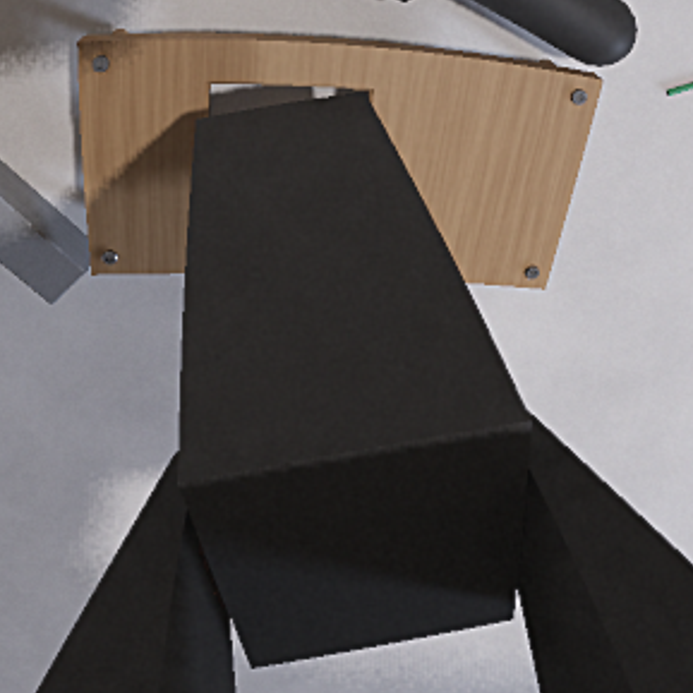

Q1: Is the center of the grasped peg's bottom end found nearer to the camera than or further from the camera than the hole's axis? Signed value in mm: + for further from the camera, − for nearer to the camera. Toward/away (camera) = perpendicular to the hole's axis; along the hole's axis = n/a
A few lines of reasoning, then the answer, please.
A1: Tip at [291, 178], hole at [284, 158]
Gap along the axis ≈ 13.2 mm
Pushed straight in, it lands at [289, 157]
Its miss has a component of 0.5 px nearer to the camera
Scale that way ≈ 3.75 px/mm
Offset = 0.5 / 3.75 = 0.1 mm
Final answer: -0.1
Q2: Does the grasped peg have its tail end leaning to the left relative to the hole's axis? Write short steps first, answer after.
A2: Tip at [291, 178]
50 mm back along its center line: [314, 288]
If it were straight, that would be at [301, 289]
The difference has a component of 12.8 px to the right
At about 5.76 px/mm, that's 12.8 / 5.76 = 2.2 mm
Its tail end leans asin(2.2 / 50) = 3° that way, so its tip points to the left
Final answer: no
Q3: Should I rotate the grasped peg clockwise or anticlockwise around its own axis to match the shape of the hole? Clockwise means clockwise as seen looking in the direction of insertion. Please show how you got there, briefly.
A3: Across its tip, its midline runs from [211, 192] to [371, 165]
Matched to the hole, that would run from [210, 177] to [371, 180]
So it's rolled about 12° anticlockwise
Final answer: clockwise
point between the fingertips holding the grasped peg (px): [351, 454]
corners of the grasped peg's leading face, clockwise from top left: [196, 119], [364, 91], [378, 234], [226, 260]
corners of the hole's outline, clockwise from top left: [209, 84], [370, 91], [352, 228], [205, 224]
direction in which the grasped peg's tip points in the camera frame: [-0.17, -0.74, 0.65]
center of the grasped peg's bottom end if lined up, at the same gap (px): [285, 179]
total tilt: 3°
